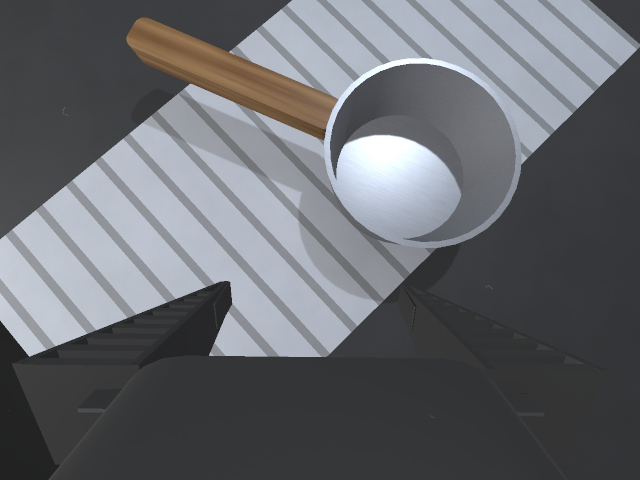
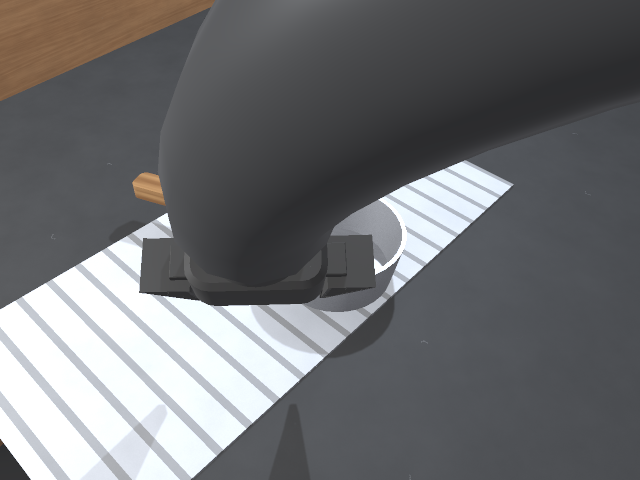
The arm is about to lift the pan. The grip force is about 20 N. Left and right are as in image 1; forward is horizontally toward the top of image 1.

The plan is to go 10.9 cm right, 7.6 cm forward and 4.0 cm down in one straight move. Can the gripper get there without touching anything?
No
